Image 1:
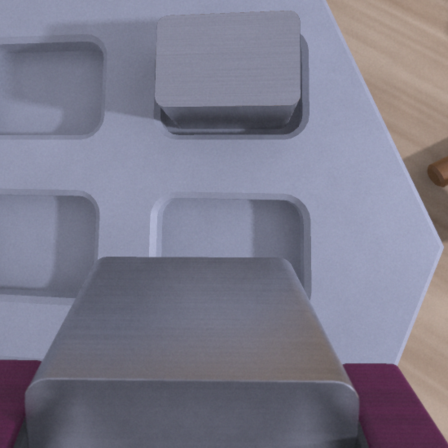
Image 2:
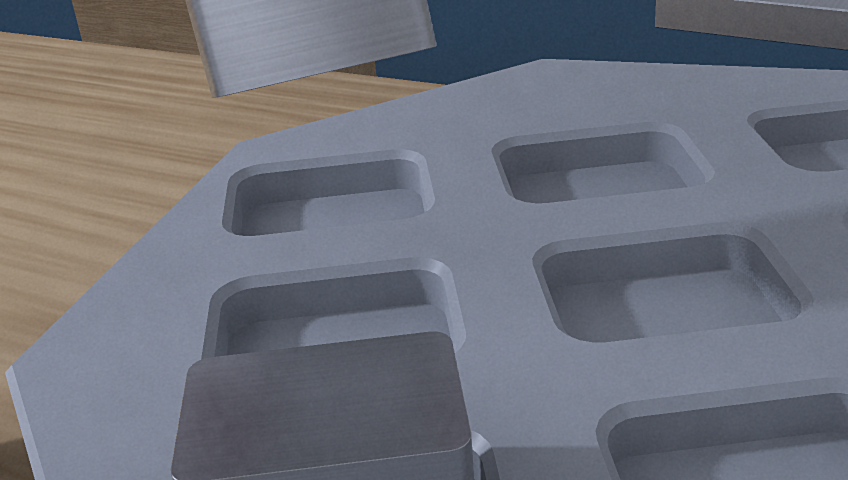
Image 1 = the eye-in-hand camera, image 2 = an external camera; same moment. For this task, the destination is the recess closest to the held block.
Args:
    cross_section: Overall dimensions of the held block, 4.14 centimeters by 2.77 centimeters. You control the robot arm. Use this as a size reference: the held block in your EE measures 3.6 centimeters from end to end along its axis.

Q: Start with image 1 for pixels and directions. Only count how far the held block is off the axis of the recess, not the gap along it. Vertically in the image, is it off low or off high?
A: Low
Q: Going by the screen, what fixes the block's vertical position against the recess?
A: Bring it higher
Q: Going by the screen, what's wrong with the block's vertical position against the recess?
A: It's low
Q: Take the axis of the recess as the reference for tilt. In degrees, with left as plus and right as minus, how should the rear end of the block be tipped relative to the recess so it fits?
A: +7°
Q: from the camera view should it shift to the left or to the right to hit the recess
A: to the right
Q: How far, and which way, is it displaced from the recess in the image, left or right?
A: 5.3 mm left
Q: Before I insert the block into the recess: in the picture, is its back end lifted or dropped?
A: Dropped
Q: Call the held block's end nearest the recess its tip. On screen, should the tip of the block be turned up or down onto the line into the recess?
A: down
